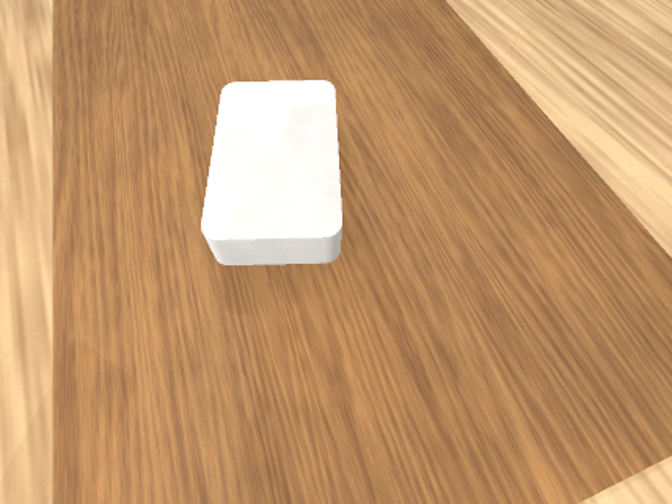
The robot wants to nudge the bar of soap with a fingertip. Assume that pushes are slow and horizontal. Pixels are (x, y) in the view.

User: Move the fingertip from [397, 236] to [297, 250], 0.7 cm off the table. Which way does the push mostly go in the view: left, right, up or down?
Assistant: left

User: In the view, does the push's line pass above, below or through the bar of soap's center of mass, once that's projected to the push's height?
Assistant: Below it

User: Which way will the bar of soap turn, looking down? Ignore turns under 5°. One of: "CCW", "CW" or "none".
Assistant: CW
